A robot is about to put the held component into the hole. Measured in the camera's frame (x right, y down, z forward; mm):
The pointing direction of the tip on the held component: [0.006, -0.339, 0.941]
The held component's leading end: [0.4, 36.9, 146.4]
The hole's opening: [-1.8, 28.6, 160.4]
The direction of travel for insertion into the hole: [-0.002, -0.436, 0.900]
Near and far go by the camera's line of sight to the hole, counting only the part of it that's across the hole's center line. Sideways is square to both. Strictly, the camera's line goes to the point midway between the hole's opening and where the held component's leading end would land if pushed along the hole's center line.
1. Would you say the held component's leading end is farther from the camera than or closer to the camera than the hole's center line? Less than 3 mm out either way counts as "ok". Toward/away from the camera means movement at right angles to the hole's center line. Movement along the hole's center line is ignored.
ok

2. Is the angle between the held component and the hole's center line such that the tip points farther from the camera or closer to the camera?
Farther

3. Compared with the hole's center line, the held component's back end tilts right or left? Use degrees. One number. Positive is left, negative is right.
0

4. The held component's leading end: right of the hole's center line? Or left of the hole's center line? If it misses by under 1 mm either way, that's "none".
Right
